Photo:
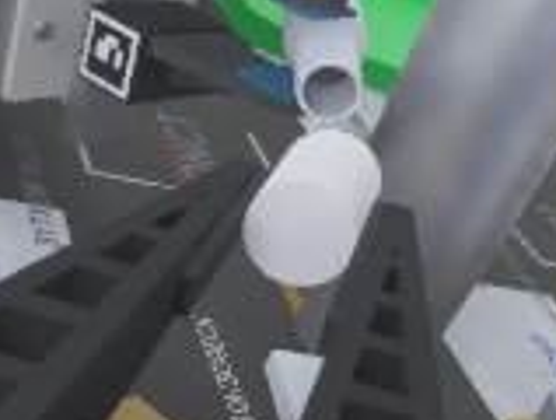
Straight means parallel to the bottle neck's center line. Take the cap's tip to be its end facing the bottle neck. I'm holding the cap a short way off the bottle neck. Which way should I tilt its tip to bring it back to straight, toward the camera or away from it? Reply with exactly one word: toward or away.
toward
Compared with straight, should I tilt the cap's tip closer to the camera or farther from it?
Closer to the camera.
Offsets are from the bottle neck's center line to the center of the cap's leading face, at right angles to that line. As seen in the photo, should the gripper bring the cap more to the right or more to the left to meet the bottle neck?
It should bring it more to the right.
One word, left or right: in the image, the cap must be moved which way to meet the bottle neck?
right
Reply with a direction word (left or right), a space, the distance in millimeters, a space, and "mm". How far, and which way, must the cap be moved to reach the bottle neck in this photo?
right 1.0 mm
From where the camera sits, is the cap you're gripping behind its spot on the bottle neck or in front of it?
Behind
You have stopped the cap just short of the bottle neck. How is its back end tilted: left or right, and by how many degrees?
Left, 12°
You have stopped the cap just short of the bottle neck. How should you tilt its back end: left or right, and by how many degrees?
Right, 12°
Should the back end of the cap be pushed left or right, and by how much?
Right, 12°
